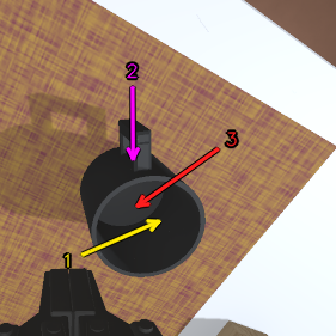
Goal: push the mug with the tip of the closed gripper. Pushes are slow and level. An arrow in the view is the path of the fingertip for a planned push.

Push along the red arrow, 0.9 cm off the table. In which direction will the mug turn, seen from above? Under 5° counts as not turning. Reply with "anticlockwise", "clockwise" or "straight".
clockwise

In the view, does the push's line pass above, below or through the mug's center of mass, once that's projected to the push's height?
Below it

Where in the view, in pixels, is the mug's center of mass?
(131, 197)

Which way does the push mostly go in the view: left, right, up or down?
left

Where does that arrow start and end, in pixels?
From (217, 149) to (137, 205)
